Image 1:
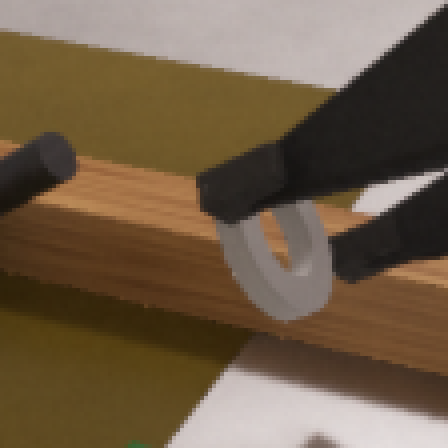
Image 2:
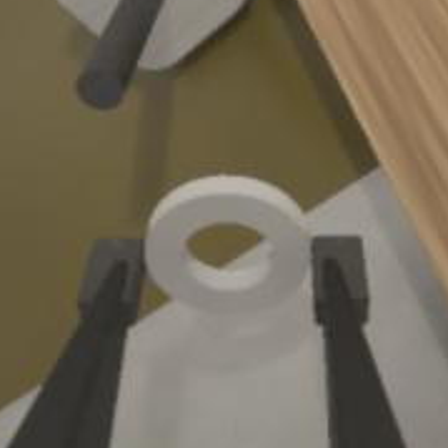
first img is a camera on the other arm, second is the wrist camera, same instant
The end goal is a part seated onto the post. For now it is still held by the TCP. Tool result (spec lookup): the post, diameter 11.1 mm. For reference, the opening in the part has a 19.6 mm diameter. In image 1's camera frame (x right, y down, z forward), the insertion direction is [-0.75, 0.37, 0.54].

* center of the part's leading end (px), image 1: (262, 241)
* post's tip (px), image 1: (58, 155)
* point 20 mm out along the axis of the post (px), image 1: (128, 116)
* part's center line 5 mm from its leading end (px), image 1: (282, 233)
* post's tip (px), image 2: (99, 90)
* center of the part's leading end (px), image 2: (229, 238)
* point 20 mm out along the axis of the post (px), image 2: (75, 141)
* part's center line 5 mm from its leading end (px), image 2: (228, 254)
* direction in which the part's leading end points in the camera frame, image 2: [0.00, -0.58, 0.82]
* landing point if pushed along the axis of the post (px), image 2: (241, 165)
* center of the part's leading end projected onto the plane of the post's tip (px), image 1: (171, 282)
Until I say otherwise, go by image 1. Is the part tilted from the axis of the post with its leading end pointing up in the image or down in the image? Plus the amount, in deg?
1.7° up
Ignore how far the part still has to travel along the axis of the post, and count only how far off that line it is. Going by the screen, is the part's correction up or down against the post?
The correction is up on the screen.
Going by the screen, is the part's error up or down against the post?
The error is down on the screen.
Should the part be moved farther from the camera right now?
No
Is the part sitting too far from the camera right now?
Yes
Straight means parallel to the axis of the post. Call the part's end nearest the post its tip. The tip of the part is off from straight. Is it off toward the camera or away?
toward
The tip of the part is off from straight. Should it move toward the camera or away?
away
